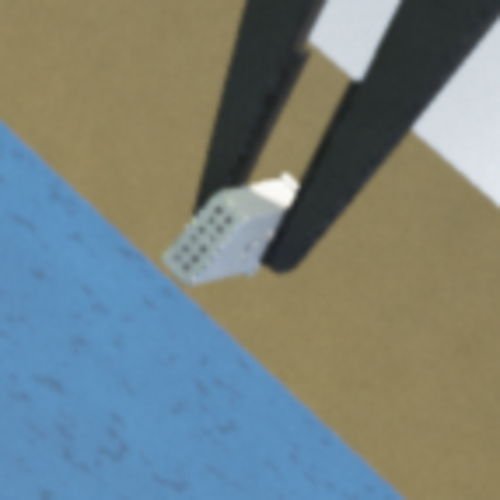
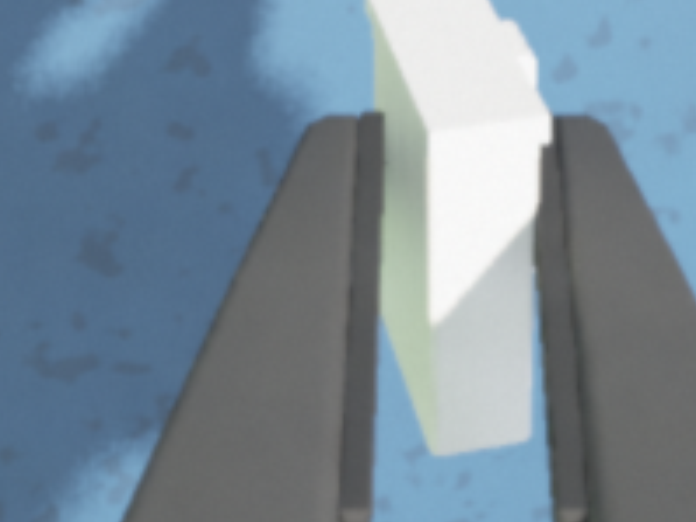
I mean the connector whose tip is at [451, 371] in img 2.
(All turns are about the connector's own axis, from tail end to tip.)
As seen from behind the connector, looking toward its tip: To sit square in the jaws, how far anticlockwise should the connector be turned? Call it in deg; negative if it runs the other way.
-14.1

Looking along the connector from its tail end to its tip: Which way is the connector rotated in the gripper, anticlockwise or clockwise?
Anticlockwise
